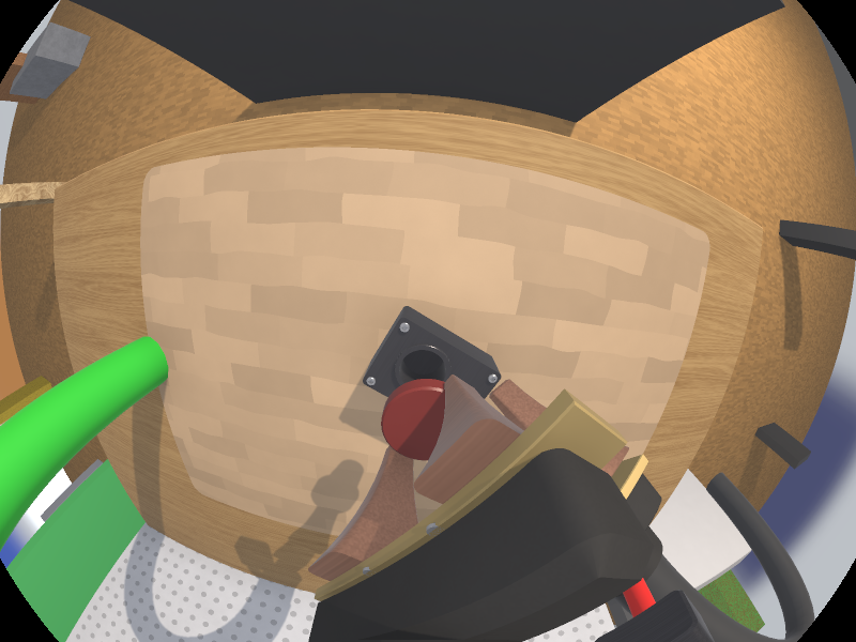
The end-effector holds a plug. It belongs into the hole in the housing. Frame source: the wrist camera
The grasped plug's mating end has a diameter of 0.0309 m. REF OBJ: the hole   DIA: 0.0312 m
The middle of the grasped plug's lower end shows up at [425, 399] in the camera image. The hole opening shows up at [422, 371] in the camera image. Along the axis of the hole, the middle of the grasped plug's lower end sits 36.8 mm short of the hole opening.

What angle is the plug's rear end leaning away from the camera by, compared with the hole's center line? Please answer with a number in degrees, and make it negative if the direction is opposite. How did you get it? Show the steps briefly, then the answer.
Leading end at [425, 399]
20 mm back along its center line: [426, 418]
If it were straight, that would be at [425, 419]
The difference has a component of 1.0 px nearer to the camera
At about 1.63 px/mm, that's 1.0 / 1.63 = 0.6 mm
Its rear end leans asin(0.6 / 20) = 2° that way, so its leading end points further from the camera
So: -2
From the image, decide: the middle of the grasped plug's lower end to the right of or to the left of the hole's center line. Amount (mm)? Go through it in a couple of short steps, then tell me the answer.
Leading end at [425, 399], hole at [422, 371]
Gap along the axis ≈ 36.8 mm
Pushed straight in, it lands at [425, 370]
Its miss has a component of 3.2 px to the right
Scale that way ≈ 1.51 px/mm
Offset = 3.2 / 1.51 = 2.1 mm
So: 2.1 mm right
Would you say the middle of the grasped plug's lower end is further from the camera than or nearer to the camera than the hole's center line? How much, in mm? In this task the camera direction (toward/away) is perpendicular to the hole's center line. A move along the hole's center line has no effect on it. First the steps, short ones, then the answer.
Leading end at [425, 399], hole at [422, 371]
Gap along the axis ≈ 36.8 mm
Pushed straight in, it lands at [425, 370]
Its miss has a component of 1.1 px nearer to the camera
Scale that way ≈ 1.35 px/mm
Offset = 1.1 / 1.35 = 0.8 mm
So: 0.8 mm nearer
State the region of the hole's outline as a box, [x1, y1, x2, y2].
[399, 350, 446, 391]
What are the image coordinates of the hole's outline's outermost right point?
[446, 372]
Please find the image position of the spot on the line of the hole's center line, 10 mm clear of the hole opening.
[422, 378]
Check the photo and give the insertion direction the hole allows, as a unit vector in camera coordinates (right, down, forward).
[0.00, -0.28, 0.96]
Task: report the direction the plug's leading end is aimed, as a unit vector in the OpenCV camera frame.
[-0.02, -0.25, 0.97]
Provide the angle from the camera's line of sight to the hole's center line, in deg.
26
